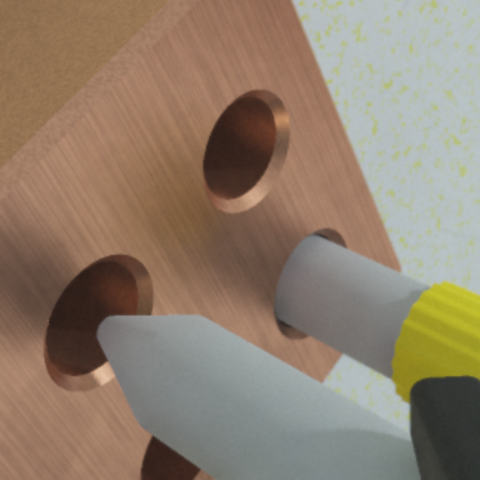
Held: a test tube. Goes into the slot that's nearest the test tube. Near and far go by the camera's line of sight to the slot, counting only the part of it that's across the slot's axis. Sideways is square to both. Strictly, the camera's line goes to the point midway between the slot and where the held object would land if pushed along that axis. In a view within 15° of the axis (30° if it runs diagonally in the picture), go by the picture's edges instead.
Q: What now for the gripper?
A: It's lined up and straight, so push it straight in.
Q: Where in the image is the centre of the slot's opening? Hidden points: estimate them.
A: [100, 322]
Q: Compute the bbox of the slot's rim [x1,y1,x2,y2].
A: [53, 265, 145, 380]
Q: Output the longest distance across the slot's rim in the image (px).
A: 125
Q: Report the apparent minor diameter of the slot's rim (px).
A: 78
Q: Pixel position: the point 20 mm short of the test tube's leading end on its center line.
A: [243, 415]
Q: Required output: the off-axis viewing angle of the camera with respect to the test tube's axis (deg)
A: 49.1
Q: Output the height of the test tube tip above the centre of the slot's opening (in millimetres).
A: 1.1
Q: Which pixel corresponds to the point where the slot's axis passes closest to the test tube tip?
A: [107, 327]
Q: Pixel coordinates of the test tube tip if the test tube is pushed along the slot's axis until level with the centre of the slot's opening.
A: [101, 325]
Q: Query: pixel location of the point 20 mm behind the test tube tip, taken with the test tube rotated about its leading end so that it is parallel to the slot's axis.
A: [242, 415]
